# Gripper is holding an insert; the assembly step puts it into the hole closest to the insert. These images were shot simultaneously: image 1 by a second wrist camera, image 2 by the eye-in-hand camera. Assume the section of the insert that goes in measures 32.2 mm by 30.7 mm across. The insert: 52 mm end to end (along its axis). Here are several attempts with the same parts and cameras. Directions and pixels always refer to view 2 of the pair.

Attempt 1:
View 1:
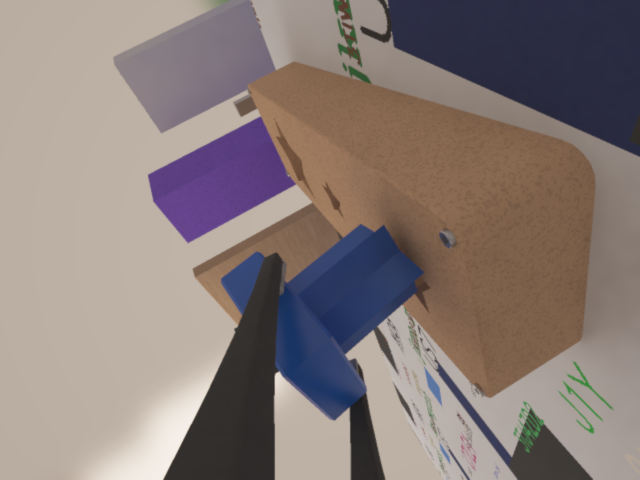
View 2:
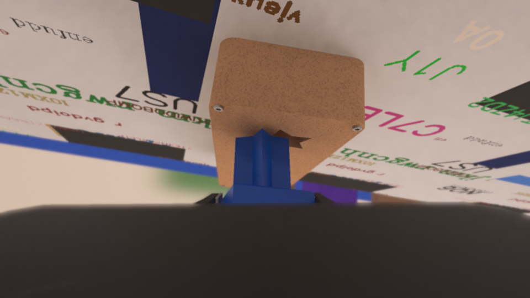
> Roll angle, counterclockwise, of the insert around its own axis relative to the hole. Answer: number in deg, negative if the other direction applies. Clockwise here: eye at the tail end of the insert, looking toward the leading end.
-11
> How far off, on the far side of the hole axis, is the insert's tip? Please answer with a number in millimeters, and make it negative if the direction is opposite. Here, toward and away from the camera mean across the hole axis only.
-5.0
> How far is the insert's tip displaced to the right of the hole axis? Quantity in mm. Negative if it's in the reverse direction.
-13.6
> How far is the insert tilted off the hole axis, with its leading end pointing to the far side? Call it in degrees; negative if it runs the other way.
8
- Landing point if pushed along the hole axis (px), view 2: (262, 135)
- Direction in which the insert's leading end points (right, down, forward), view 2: [0.00, -0.90, 0.44]

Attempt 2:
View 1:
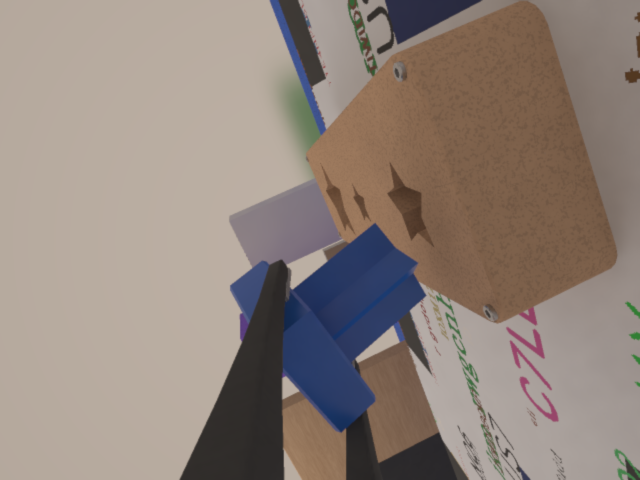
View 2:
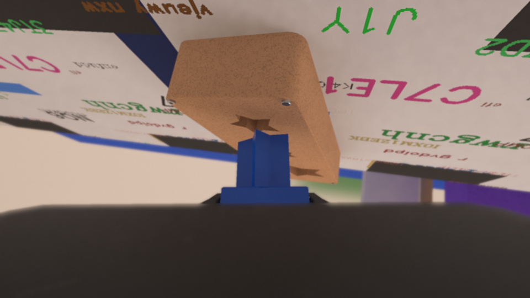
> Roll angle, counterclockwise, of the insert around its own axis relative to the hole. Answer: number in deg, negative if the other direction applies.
-17
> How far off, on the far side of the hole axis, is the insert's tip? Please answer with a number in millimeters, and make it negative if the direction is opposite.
-13.0
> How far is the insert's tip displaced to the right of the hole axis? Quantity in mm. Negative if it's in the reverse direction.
9.1
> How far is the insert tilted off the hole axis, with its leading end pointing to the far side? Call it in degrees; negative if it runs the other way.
12
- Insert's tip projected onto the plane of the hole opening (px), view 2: (268, 120)
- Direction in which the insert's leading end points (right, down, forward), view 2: [0.00, -0.90, 0.44]

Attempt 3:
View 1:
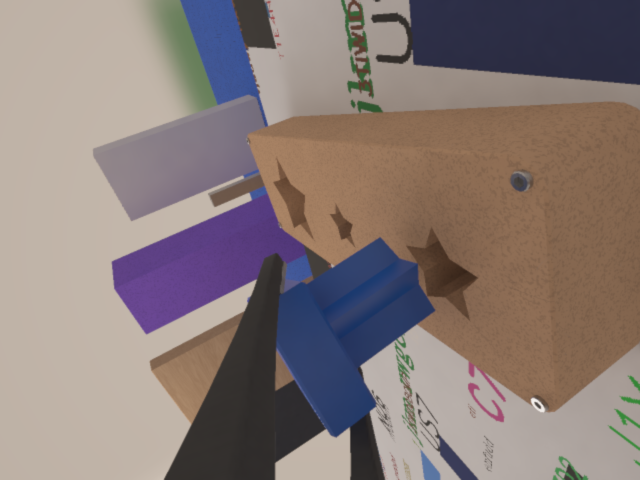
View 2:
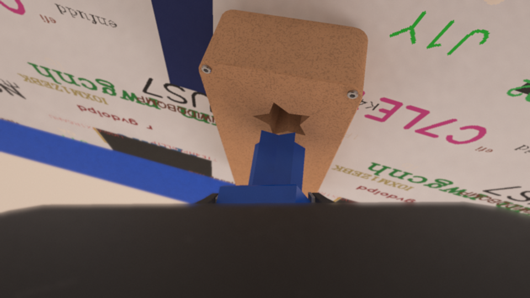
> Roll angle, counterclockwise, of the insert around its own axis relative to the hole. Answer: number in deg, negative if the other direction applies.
23
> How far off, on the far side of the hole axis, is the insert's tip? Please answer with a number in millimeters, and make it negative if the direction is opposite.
9.7
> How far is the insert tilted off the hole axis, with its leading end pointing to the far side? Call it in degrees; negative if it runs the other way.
0
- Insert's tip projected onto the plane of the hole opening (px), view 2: (282, 130)
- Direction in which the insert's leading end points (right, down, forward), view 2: [0.14, -0.88, 0.45]
